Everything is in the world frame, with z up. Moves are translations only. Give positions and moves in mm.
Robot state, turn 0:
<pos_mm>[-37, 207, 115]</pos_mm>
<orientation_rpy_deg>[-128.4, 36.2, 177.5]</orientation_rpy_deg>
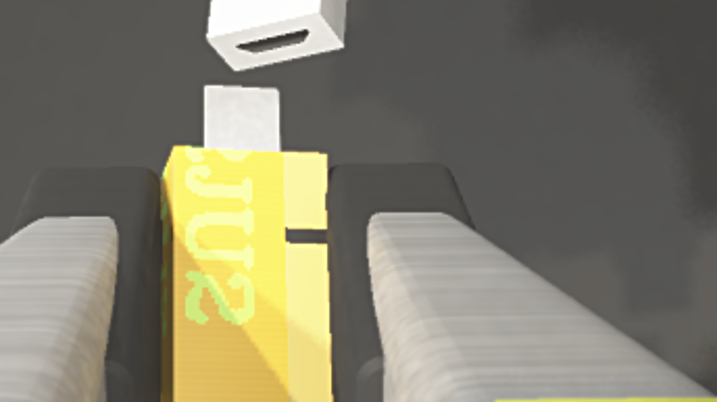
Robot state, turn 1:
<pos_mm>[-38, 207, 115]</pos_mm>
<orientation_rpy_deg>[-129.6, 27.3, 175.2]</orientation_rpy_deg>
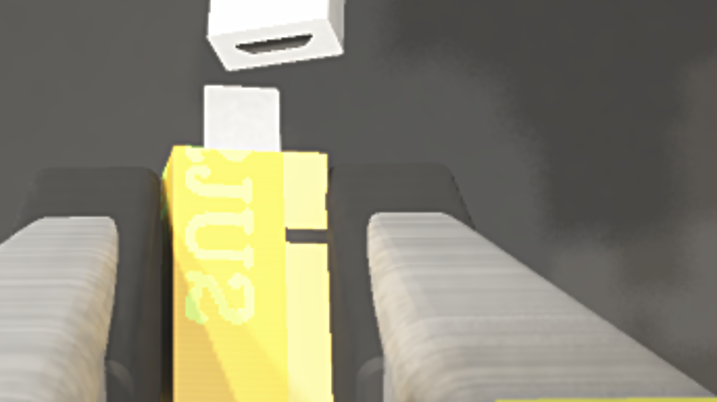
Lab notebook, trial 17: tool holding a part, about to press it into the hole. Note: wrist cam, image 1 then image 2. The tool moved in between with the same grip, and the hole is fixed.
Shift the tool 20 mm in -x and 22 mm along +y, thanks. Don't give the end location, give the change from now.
[-20, 22, 0]
